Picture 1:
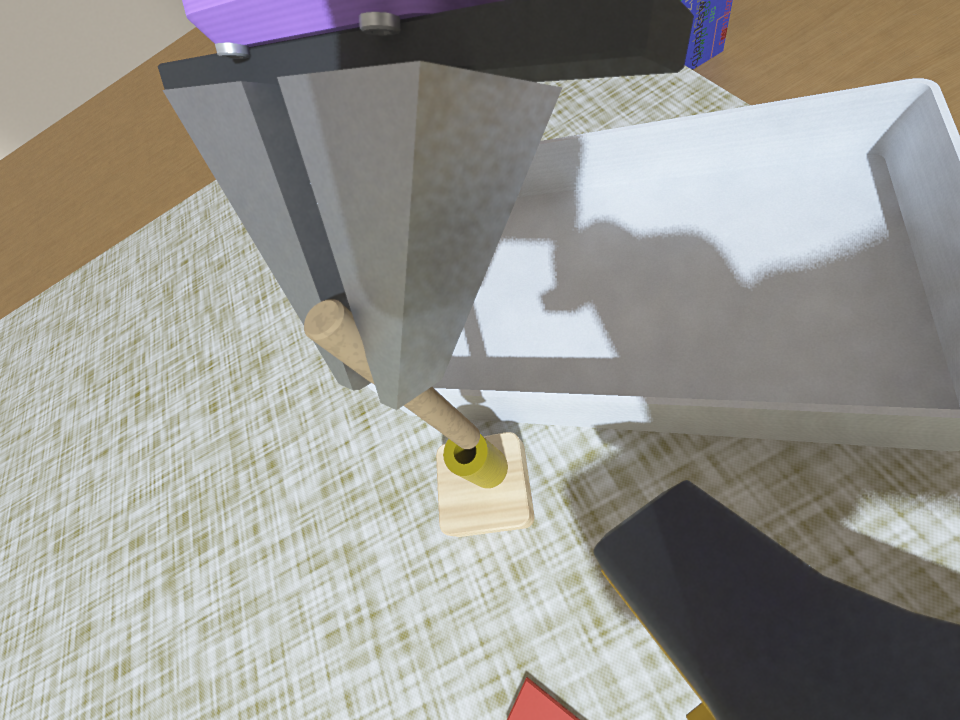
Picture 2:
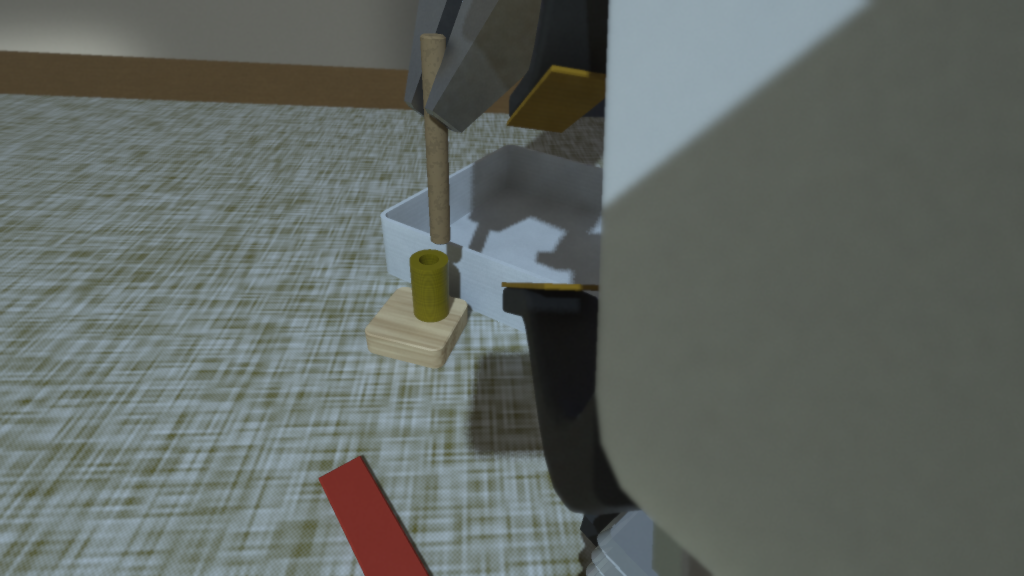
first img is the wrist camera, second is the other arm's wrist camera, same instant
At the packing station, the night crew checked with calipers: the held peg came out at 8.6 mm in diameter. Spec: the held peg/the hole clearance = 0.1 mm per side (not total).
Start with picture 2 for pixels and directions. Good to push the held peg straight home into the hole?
No. Shift the held peg 5.4 mm left. Then guide it straight in.
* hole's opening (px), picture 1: (465, 452)
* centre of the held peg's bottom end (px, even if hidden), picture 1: (468, 437)
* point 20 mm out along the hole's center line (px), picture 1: (444, 438)
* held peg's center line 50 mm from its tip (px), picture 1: (398, 379)
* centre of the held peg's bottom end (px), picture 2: (440, 240)
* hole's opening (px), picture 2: (428, 259)
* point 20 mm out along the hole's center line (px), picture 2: (426, 219)
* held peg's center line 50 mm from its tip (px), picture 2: (436, 122)
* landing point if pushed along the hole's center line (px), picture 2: (441, 259)
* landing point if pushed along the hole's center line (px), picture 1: (477, 444)
